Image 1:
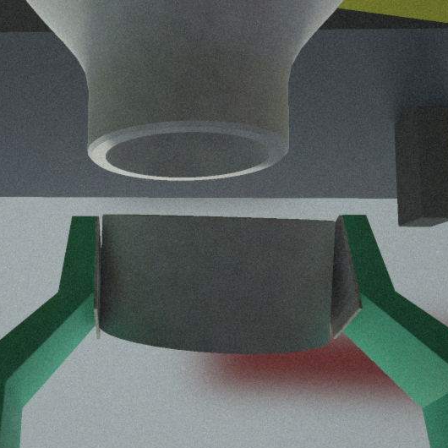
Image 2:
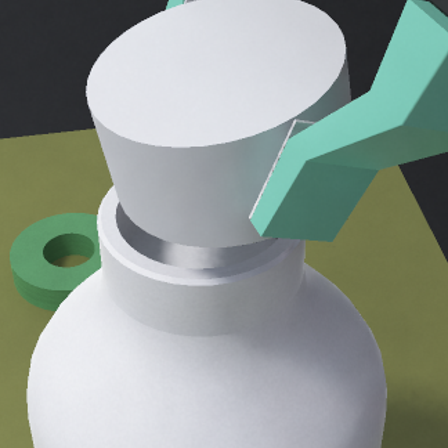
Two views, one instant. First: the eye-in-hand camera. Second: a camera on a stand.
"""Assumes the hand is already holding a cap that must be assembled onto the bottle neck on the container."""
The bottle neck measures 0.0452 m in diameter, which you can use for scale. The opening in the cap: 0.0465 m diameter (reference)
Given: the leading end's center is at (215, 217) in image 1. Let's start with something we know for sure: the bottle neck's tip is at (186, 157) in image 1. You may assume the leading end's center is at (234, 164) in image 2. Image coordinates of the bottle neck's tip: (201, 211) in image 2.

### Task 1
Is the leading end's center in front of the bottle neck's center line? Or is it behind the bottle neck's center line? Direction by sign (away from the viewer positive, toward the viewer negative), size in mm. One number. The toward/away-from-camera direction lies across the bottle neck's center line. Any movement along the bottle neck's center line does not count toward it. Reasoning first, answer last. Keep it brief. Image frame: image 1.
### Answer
Image 1: leading end at (215, 217), bottle neck at (186, 157)
Image 2: leading end at (234, 164), bottle neck at (201, 211)
Let g be the gap along the axis, d the offset away from image 1's camera, and s the offset to the right in image 1
s ≈ 6.3 mm
In image 1 it looks 12.9 mm out along the axis: 0.96 g + 0.27 d - 0.01 s = 12.9
In image 2 it looks 6.9 mm across the axis (right is positive): -0.88 d + 0.47 s = 6.9
Solving: g = 14.8 mm, d = -4.5 mm
=> -4.5
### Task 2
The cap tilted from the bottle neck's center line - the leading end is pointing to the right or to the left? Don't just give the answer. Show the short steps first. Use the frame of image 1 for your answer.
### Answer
Leading end at (215, 217)
20 mm back along its center line: (211, 309)
If it were straight, that would be at (215, 310)
The difference has a component of 3.9 px to the left
At about 4.69 px/mm, that's 3.9 / 4.69 = 0.8 mm
Its tail end leans asin(0.8 / 20) = 2° that way, so its leading end points to the right
=> right
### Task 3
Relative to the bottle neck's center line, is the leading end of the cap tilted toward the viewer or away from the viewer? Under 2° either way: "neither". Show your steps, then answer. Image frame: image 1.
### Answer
If it were straight, the cap would be seen about 80° from end-on
It's seen about 89° from end-on
Its tail end leans 89 - 80 = 9° away from the viewer, so its leading end points toward the viewer
=> toward
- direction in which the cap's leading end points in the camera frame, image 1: [0.03, -1.00, -0.06]
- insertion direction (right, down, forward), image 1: [0.01, -0.99, 0.11]
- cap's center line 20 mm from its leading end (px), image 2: (217, 83)
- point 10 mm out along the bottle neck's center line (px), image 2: (200, 173)
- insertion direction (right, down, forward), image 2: [0.04, 0.74, 0.67]
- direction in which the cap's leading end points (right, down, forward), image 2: [0.21, 0.70, 0.69]
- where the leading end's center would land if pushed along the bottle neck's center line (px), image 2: (234, 220)
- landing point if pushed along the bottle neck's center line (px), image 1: (214, 151)
